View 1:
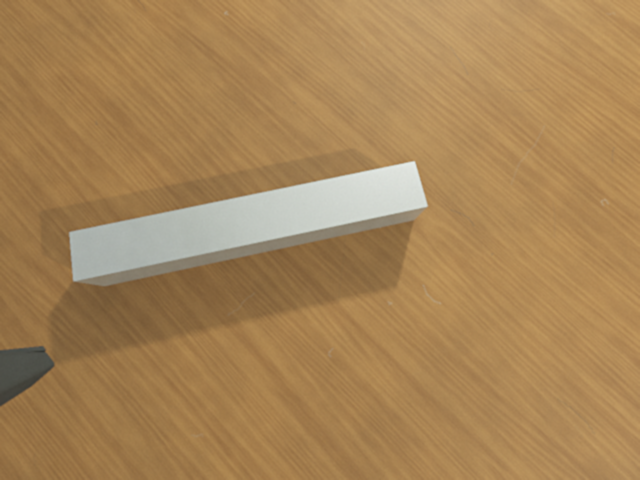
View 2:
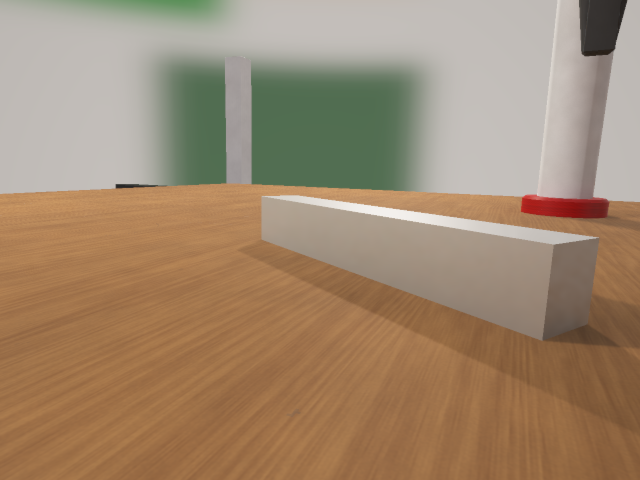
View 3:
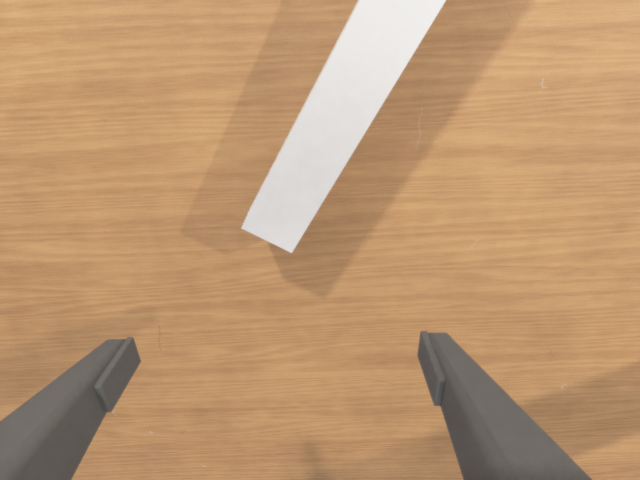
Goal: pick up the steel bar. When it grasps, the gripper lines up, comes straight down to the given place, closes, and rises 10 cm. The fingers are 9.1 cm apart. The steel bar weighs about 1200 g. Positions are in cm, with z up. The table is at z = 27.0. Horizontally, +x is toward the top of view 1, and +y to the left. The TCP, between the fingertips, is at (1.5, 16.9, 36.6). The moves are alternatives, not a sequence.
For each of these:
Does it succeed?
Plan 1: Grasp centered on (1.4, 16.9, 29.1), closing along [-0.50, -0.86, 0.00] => No.
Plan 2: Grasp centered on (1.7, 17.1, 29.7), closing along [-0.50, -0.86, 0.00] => No.
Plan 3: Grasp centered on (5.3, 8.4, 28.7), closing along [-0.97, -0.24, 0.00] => Yes.
